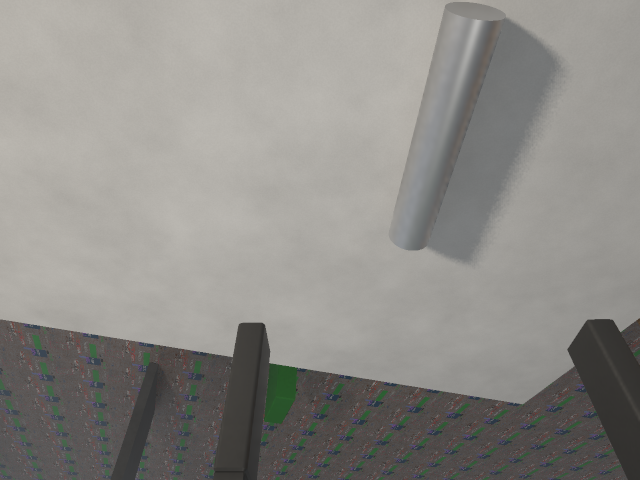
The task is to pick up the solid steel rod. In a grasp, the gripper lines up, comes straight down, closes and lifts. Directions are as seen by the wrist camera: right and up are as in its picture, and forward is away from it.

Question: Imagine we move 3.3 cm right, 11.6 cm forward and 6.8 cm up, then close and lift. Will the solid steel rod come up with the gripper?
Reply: Yes

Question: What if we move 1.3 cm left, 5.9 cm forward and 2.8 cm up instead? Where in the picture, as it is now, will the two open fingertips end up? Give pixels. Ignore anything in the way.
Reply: (254, 241) and (463, 238)

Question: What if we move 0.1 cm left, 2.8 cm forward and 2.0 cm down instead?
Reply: (273, 375) and (524, 374)
